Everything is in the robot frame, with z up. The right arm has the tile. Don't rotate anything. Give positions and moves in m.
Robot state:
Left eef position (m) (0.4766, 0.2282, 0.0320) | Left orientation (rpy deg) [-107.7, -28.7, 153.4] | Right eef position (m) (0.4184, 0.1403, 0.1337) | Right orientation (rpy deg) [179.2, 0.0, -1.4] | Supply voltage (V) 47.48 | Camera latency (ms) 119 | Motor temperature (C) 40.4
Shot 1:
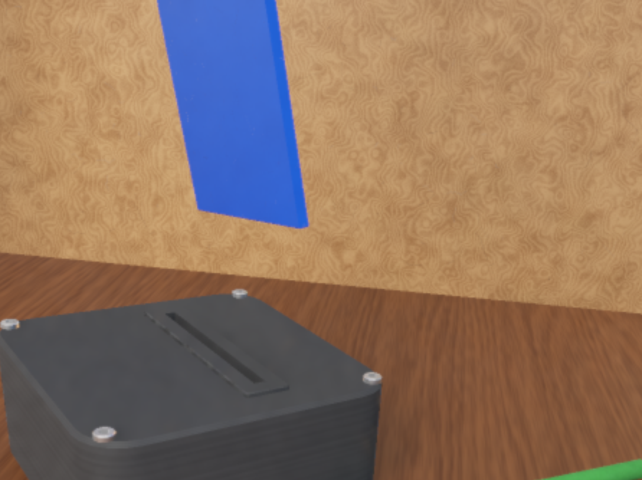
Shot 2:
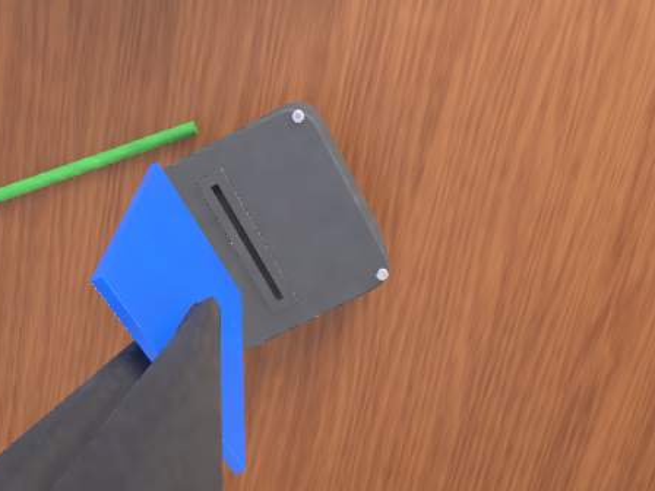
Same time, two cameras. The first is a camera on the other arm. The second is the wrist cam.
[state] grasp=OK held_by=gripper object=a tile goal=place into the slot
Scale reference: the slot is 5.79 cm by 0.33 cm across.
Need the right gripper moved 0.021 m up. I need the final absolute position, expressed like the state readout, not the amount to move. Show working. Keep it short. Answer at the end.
Now at (0.4184, 0.1403, 0.1337)
Move by (0.0000, 0.0000, 0.0210)
x: 0.4184 + 0.0000 = 0.4184
y: 0.1403 + 0.0000 = 0.1403
z: 0.1337 + 0.0210 = 0.1547
=> (0.4184, 0.1403, 0.1547)

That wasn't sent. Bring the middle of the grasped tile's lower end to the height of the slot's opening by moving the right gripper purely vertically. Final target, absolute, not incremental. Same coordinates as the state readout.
(0.4184, 0.1403, 0.0926)
